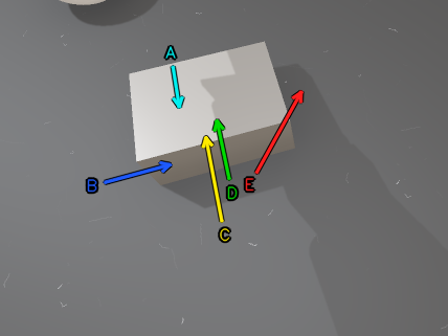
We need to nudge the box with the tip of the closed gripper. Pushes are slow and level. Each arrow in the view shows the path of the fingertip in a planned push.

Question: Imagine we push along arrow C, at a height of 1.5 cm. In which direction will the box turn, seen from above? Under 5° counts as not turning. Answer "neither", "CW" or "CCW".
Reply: CW
